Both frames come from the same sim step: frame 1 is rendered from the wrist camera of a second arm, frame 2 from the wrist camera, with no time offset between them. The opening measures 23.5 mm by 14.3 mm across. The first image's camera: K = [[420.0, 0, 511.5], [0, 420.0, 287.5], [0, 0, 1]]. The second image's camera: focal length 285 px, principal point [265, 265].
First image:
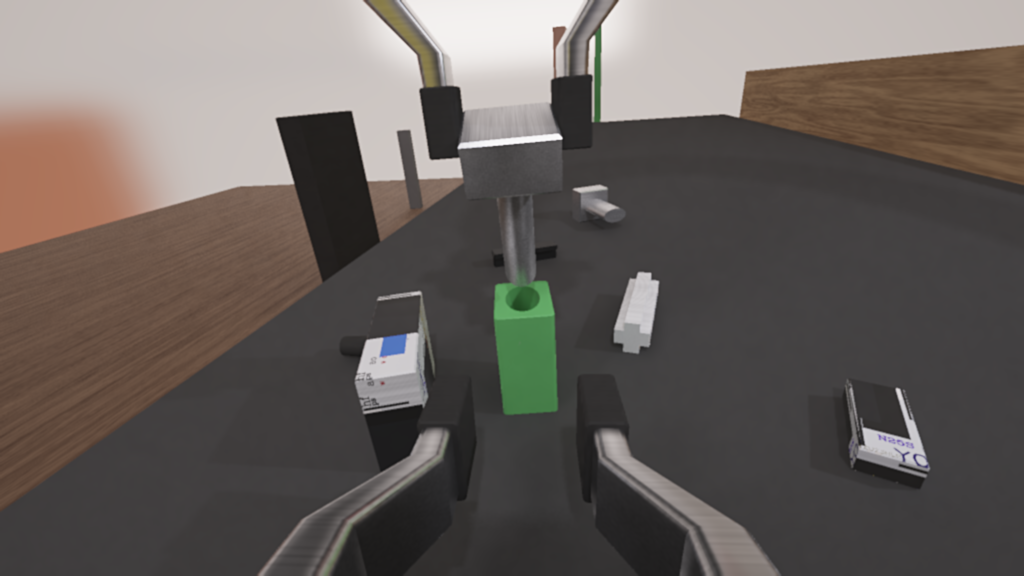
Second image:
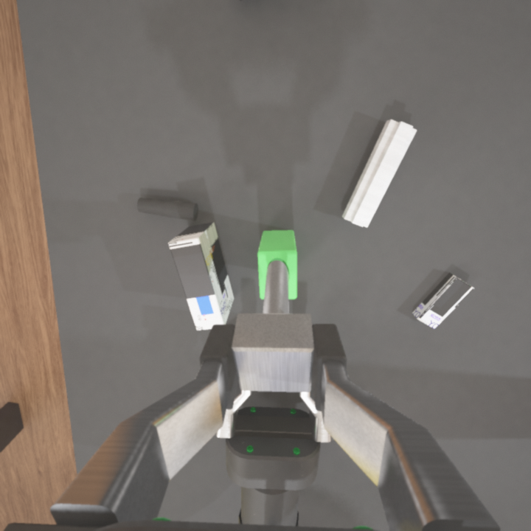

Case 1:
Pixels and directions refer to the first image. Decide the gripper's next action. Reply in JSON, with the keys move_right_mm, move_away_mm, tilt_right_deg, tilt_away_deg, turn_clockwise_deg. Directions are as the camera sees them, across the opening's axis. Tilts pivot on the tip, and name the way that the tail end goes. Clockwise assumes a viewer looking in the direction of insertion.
{"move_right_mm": 0.0, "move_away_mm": -5.0, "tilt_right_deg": 1, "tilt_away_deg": 17, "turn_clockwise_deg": 0}
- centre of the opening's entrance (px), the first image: [522, 298]
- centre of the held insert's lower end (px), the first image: [520, 269]
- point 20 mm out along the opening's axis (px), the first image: [519, 252]
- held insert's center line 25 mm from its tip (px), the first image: [516, 217]
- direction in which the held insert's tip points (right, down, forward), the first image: [0.08, 0.75, 0.66]
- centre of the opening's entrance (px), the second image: [277, 275]
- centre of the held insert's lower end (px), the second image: [277, 275]
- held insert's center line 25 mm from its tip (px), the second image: [276, 307]
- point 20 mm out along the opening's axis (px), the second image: [277, 290]
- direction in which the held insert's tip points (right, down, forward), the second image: [0.06, -0.62, 0.78]
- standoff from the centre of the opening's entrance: 10.8 mm
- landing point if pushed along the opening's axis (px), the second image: [277, 268]
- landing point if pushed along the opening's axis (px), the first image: [522, 292]
